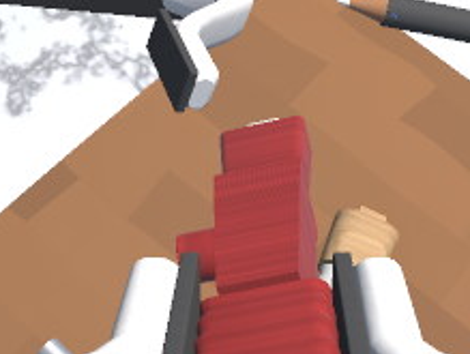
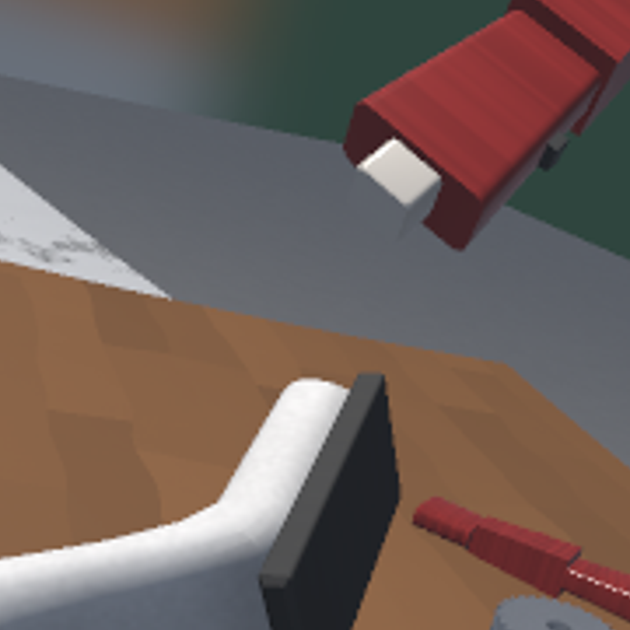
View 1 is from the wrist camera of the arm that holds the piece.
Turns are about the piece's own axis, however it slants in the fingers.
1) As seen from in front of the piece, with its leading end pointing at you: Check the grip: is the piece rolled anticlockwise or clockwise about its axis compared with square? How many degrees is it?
13 degrees clockwise
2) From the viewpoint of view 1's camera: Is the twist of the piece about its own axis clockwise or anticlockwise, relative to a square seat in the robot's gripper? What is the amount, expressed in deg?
13 degrees anticlockwise
